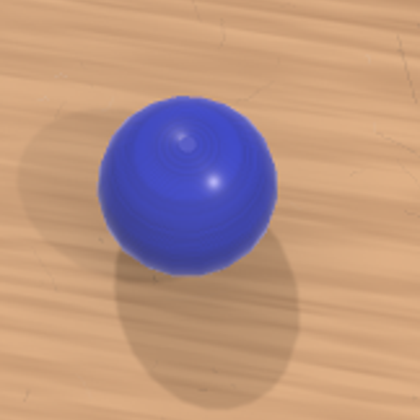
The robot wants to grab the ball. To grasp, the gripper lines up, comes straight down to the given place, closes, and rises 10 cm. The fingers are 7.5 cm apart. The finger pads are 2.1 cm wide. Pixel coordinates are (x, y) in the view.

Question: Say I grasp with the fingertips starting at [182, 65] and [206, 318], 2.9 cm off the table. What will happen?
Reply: It's held firmly, and lifts cleanly.
